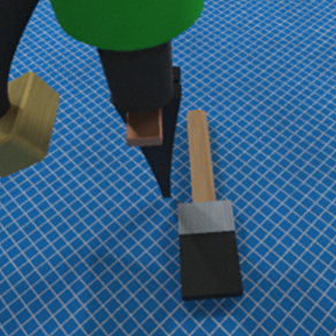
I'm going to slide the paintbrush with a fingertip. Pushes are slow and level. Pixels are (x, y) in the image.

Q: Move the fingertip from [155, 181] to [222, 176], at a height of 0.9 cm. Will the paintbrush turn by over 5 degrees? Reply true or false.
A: true
